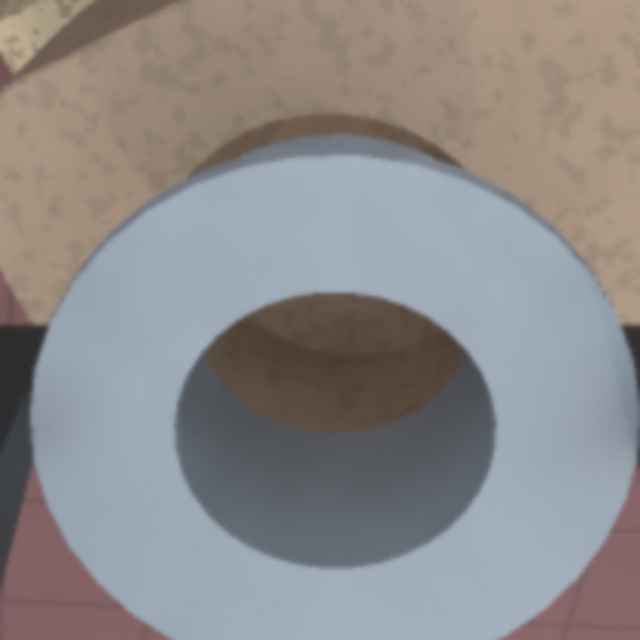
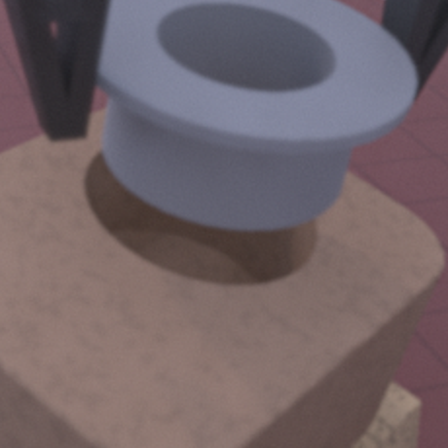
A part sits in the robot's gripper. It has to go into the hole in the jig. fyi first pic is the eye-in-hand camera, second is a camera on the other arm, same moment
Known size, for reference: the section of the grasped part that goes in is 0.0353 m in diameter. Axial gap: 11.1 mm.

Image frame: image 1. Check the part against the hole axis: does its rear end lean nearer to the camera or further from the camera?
further
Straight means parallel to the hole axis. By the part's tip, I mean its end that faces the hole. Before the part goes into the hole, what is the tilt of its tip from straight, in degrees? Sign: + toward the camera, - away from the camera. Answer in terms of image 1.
+3°
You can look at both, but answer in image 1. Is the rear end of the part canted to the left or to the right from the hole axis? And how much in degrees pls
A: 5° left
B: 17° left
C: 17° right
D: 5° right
D
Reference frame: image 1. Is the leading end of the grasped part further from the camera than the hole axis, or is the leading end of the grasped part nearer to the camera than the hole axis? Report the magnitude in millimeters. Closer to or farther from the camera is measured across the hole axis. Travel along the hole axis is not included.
nearer, 3.0 mm
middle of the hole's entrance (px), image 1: (333, 287)
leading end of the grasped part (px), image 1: (335, 314)
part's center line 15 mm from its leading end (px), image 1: (335, 410)
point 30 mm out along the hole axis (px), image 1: (301, 457)
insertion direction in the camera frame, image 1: [0.08, -0.25, 0.97]
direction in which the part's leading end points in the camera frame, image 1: [0.00, -0.30, 0.95]
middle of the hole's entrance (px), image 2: (202, 203)
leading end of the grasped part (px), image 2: (223, 155)
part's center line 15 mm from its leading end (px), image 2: (242, 65)
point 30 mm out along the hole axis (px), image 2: (258, 34)
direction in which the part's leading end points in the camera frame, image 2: [-0.17, 0.87, 0.45]
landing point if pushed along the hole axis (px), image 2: (203, 215)
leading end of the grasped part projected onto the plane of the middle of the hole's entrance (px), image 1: (344, 262)
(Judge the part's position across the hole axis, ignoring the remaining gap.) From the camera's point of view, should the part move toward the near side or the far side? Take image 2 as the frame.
Toward the far side.
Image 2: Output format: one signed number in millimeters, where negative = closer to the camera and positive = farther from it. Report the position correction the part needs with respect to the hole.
2.9
